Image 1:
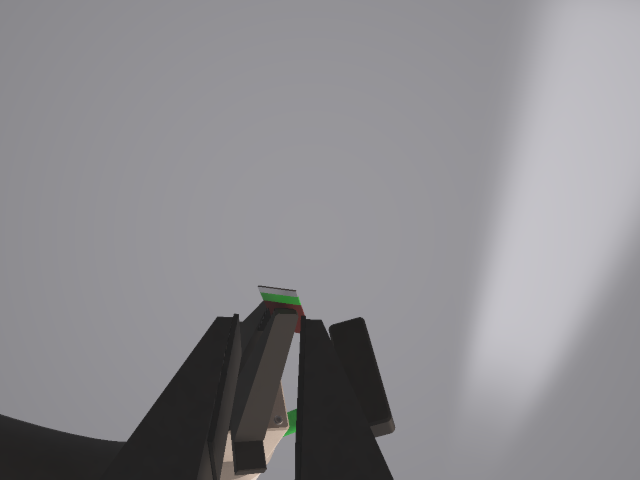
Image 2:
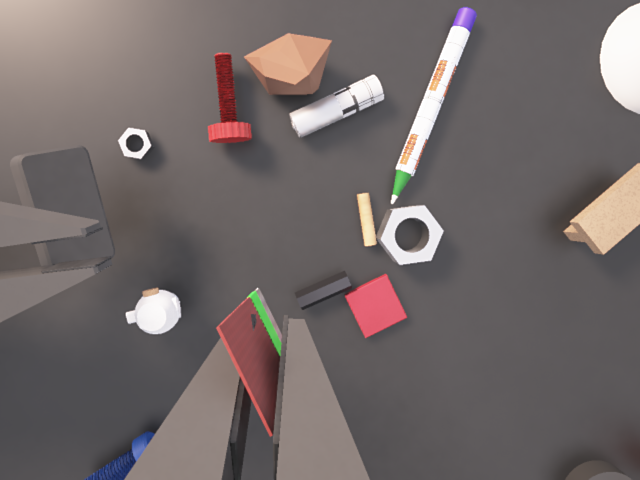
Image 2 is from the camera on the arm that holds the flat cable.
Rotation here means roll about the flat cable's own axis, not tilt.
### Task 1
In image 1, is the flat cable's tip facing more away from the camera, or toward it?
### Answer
Toward
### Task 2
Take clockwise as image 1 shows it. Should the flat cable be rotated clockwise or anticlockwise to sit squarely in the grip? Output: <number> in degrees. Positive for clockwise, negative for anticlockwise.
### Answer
-28
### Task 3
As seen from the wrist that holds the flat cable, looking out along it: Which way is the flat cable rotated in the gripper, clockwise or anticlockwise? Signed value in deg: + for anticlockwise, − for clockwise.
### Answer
28
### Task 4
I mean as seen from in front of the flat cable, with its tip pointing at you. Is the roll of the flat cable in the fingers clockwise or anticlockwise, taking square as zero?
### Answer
Clockwise
